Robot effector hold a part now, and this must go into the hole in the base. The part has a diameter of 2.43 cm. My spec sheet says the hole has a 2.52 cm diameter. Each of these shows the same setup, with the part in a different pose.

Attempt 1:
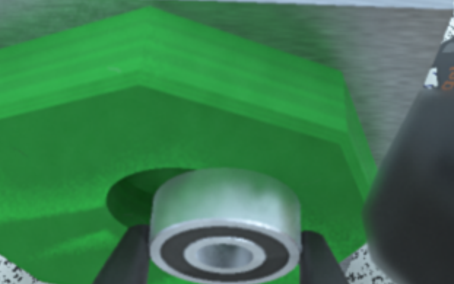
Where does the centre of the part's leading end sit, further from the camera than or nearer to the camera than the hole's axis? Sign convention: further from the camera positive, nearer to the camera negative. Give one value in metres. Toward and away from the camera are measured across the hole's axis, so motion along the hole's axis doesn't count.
-0.001

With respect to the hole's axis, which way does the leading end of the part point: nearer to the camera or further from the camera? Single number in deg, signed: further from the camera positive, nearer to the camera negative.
0.0

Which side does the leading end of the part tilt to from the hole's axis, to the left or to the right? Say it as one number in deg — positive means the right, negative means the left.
0.0

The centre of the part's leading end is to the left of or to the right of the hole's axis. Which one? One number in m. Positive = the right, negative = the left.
0.008
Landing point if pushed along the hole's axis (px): [226, 206]
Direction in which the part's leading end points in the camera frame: [0.03, -0.82, 0.57]
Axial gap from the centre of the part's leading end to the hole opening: 0.000 m

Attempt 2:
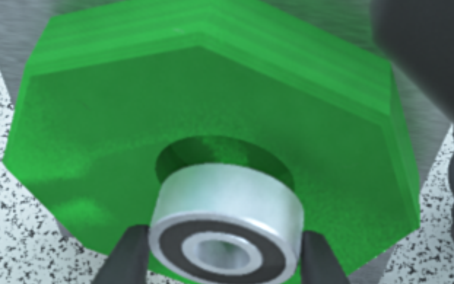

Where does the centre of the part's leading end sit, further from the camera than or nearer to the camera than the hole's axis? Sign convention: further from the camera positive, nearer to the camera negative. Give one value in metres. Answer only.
-0.003

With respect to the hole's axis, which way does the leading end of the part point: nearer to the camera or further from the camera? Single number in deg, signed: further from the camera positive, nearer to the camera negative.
0.0

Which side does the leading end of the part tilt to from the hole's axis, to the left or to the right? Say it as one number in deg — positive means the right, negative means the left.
0.0

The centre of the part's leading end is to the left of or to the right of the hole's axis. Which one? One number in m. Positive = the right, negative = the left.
0.002
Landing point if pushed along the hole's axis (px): [238, 174]
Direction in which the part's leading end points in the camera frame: [0.17, -0.77, 0.61]
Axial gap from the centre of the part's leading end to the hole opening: 0.007 m

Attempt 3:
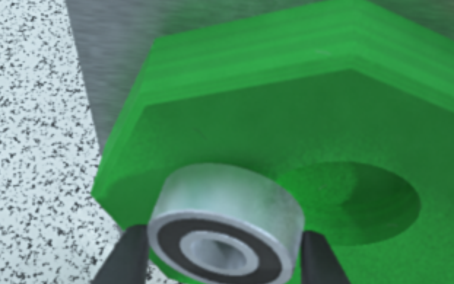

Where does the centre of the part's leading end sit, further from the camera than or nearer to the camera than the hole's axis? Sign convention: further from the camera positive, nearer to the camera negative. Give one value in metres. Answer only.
0.001

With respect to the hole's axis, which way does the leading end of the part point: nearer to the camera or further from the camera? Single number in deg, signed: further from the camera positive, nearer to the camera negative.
-0.1

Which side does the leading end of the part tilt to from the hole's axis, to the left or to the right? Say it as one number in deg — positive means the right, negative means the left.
7.5

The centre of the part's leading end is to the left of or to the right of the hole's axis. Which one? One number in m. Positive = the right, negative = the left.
-0.018
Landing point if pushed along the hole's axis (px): [233, 200]
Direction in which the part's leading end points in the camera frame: [0.25, -0.76, 0.59]
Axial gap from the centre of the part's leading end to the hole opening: 0.002 m

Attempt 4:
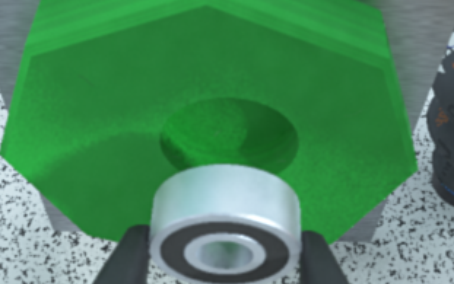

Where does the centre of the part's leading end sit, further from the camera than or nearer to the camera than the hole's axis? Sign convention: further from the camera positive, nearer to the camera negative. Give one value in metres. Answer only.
0.000

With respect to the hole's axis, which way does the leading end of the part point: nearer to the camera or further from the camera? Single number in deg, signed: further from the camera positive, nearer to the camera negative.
0.0

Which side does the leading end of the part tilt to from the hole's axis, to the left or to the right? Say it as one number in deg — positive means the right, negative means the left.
0.0

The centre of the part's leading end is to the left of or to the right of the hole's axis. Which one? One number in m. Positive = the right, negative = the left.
0.000
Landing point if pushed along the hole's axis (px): [229, 145]
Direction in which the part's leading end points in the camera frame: [0.03, -0.78, 0.62]
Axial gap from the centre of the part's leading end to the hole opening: 0.013 m

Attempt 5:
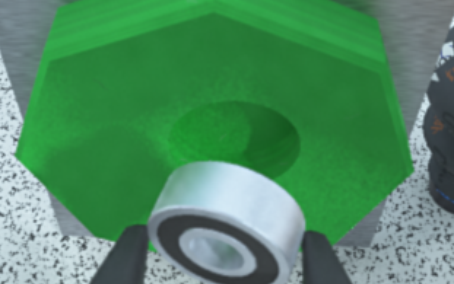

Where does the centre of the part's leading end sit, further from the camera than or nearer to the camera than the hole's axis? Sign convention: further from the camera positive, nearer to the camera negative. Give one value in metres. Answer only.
-0.004

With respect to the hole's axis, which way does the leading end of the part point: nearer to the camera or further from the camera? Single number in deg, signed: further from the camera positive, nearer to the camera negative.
-1.2

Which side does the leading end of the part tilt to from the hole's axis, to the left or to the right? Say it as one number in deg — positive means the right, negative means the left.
16.9

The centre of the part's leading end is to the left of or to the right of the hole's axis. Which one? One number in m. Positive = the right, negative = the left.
0.000
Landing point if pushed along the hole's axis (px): [236, 132]
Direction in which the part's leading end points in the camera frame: [0.32, -0.73, 0.60]
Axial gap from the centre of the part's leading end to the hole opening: 0.017 m

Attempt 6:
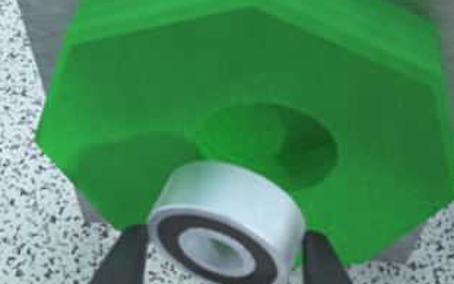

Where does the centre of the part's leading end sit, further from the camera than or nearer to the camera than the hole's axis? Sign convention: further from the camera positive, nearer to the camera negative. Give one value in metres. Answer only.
0.003

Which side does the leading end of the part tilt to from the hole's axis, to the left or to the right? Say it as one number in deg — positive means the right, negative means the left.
12.2

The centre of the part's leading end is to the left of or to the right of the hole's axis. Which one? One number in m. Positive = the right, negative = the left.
-0.004
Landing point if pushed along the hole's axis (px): [243, 157]
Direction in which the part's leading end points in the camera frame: [0.35, -0.73, 0.59]
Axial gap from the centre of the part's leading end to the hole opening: 0.011 m

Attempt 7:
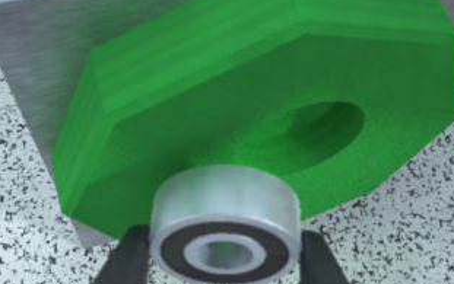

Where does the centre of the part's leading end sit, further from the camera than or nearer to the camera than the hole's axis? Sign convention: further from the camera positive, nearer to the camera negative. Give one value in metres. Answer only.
-0.005

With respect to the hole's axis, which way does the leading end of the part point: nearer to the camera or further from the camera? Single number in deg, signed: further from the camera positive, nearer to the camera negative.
13.8

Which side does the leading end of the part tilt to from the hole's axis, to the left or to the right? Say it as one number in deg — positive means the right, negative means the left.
16.1

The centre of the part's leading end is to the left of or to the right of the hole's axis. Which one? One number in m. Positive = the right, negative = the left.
-0.016
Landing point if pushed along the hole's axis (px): [211, 161]
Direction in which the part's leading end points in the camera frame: [0.03, -0.78, 0.62]
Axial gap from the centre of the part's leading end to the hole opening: 0.009 m

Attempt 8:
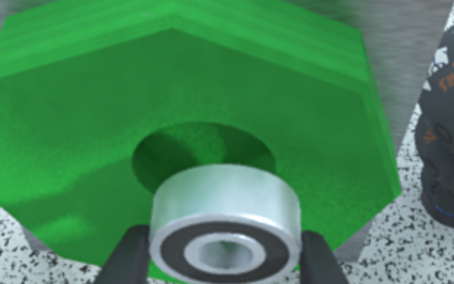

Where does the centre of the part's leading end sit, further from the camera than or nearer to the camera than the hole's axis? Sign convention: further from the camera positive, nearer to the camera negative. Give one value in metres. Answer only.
0.001

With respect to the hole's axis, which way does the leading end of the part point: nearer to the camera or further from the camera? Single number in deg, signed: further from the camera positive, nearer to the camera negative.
0.0

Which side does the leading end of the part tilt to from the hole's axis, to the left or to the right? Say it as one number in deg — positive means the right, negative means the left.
0.0

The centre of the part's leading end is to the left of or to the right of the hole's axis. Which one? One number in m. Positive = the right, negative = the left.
0.004
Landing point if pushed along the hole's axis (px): [228, 173]
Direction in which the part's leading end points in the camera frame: [0.03, -0.78, 0.62]
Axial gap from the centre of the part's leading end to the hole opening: 0.007 m
